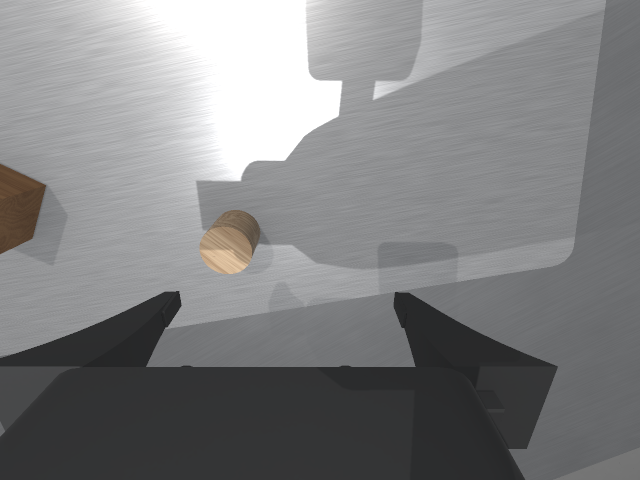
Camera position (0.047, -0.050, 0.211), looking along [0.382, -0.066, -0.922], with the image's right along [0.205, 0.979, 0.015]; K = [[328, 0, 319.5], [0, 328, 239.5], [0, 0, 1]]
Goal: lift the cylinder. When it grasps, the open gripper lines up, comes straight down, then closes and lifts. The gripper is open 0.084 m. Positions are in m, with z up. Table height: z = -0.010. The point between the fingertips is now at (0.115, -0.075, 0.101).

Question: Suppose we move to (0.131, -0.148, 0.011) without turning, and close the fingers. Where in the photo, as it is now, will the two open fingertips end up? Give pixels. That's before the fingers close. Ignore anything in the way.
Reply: (136, 264) and (261, 265)

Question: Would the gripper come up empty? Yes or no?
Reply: Yes
